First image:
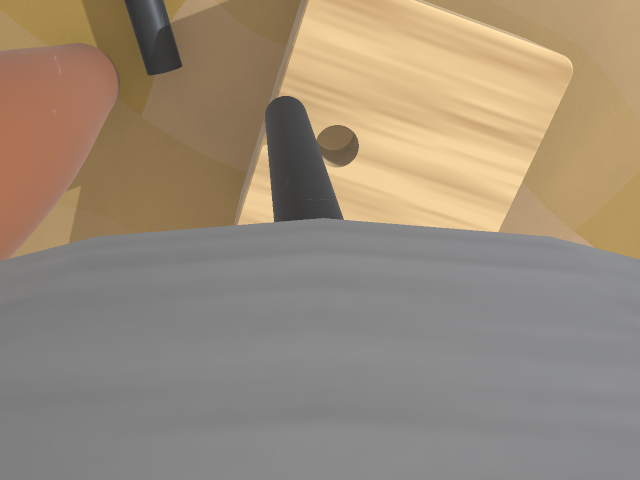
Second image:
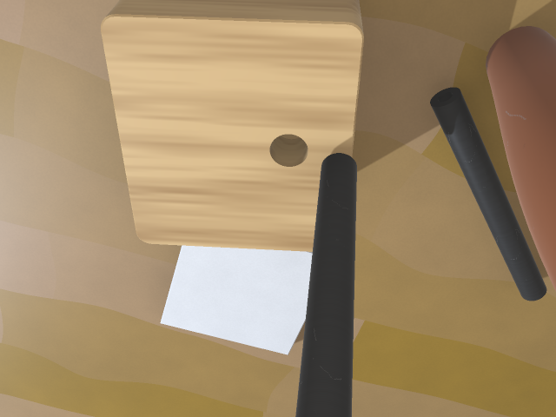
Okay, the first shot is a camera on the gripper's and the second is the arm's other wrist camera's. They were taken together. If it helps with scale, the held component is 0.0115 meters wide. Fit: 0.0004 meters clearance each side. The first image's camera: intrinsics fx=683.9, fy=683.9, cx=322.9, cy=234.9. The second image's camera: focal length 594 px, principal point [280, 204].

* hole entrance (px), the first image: [337, 146]
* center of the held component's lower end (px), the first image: [285, 116]
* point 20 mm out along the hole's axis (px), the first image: [341, 168]
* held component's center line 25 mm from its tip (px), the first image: [291, 140]
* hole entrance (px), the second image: [288, 150]
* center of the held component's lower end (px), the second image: [339, 167]
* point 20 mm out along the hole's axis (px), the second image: [285, 186]
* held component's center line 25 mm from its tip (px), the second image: [336, 217]
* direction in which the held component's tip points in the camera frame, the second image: [0.11, -0.63, 0.77]
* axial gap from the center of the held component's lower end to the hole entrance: 2 mm
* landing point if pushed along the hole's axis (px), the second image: [339, 163]
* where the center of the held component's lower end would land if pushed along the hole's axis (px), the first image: [286, 114]

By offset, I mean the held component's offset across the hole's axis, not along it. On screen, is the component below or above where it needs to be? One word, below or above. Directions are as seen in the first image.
above

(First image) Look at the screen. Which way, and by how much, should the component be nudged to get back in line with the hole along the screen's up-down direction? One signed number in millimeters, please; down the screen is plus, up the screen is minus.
+9 mm

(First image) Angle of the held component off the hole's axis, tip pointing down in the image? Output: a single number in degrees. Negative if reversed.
1

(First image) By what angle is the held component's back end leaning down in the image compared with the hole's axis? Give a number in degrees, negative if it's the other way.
-1

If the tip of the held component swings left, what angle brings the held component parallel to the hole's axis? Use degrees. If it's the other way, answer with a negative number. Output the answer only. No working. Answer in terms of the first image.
-3

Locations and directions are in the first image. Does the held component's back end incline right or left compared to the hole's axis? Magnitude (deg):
3° right
